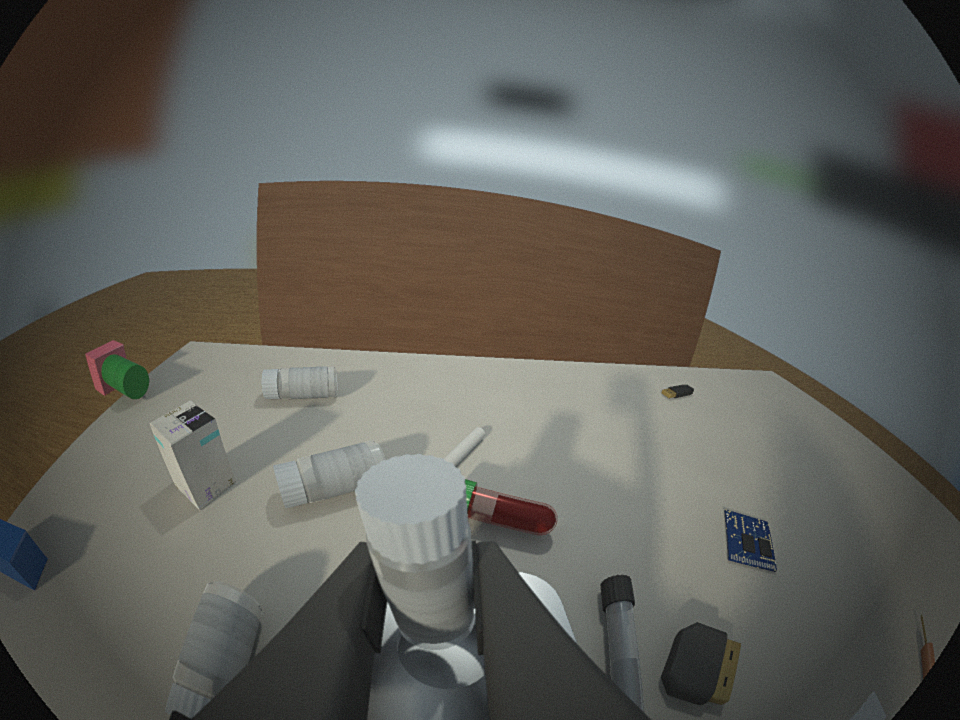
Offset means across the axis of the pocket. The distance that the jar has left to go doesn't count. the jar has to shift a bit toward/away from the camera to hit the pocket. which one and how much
toward, 5.6 mm

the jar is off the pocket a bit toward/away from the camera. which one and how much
away, 5.6 mm

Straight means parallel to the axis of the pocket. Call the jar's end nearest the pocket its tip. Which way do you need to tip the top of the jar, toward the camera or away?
toward

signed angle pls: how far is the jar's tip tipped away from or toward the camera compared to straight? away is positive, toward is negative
-4.0°

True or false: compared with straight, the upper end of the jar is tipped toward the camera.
False

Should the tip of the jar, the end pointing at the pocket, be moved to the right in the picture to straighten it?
No

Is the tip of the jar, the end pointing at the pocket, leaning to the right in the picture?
Yes

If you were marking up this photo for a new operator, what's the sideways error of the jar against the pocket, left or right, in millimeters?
Left, 4.3 mm

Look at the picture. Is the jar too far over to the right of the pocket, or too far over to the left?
left

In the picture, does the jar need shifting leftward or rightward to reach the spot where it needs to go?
It needs shifting rightward.
